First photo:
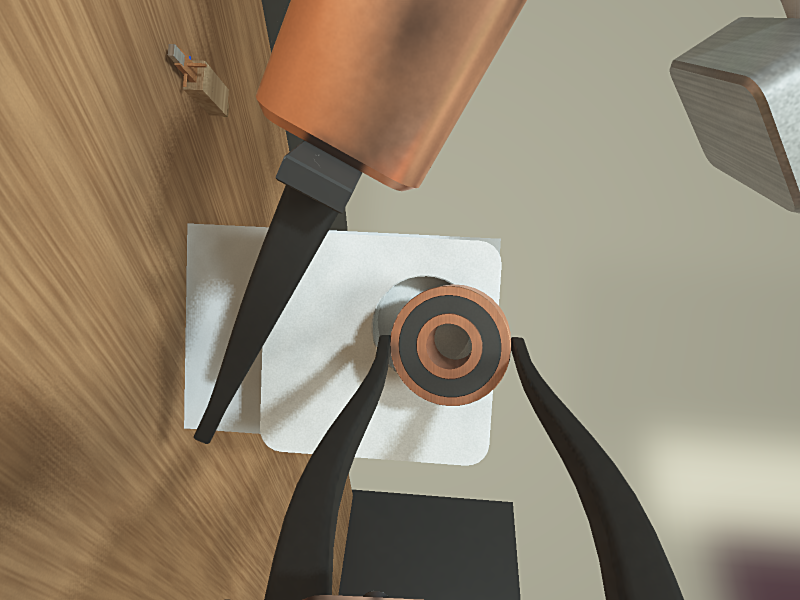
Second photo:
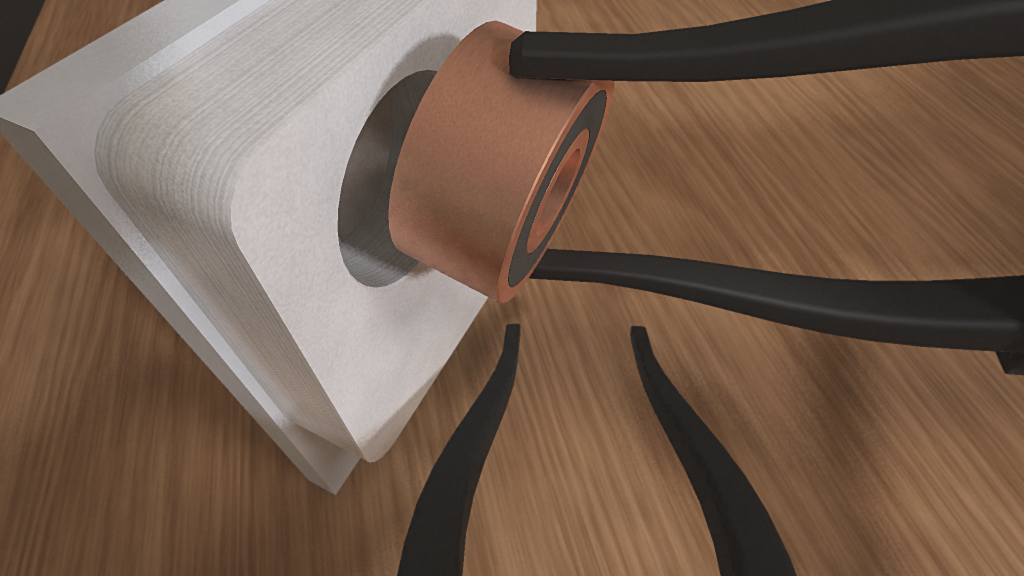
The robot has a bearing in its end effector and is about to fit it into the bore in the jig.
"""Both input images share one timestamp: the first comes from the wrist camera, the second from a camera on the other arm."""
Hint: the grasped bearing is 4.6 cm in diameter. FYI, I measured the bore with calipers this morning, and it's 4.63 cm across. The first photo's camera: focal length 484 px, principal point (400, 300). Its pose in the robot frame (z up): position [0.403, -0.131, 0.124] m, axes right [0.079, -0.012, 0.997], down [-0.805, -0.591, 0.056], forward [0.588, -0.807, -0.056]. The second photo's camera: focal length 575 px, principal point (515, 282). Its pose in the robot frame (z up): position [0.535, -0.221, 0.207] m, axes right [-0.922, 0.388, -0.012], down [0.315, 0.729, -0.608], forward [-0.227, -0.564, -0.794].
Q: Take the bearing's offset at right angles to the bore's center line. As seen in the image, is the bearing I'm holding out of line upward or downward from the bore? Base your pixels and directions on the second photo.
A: upward
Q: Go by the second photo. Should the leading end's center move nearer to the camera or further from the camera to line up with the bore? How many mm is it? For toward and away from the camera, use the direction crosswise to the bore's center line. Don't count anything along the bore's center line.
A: further, 8 mm
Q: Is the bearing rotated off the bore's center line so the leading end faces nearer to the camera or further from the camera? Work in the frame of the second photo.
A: nearer
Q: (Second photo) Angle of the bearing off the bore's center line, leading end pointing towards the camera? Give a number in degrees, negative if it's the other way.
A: 6
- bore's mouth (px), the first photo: (424, 328)
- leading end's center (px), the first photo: (454, 338)
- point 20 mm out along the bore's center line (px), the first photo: (423, 334)
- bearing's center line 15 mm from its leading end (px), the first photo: (450, 344)
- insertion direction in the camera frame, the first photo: [0.06, -0.08, 1.00]
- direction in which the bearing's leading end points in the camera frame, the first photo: [0.22, -0.06, 0.97]
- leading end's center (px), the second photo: (458, 145)
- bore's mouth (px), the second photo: (411, 185)
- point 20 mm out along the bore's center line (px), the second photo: (495, 215)
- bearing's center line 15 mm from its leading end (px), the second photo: (527, 178)
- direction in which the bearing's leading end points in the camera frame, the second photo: [-0.88, -0.45, 0.16]
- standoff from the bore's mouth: 11 mm
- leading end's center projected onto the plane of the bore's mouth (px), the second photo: (407, 128)
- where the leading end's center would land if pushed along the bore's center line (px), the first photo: (453, 334)
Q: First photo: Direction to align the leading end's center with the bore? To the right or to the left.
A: left
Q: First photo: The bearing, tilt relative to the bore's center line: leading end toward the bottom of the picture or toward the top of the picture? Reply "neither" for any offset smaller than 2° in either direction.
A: neither
